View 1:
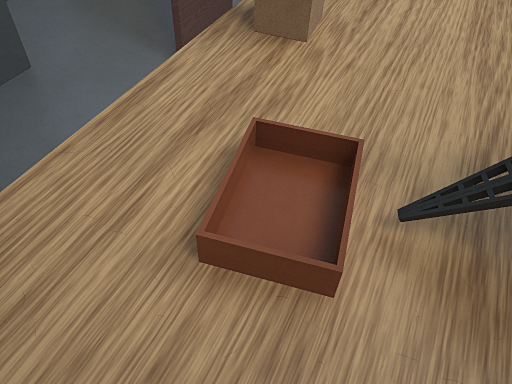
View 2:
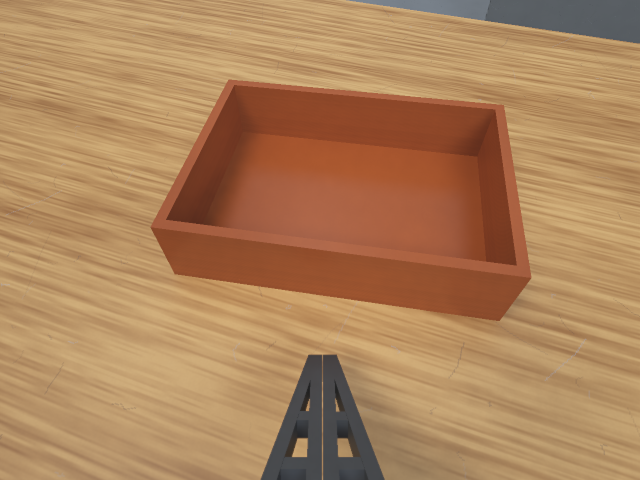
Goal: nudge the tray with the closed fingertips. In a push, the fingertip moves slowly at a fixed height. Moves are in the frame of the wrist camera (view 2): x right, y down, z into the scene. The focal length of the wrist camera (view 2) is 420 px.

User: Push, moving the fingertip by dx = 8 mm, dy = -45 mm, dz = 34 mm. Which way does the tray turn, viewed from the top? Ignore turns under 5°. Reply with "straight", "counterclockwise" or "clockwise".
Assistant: straight

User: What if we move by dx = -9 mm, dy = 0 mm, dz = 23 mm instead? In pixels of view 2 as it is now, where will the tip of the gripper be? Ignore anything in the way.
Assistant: (298, 342)
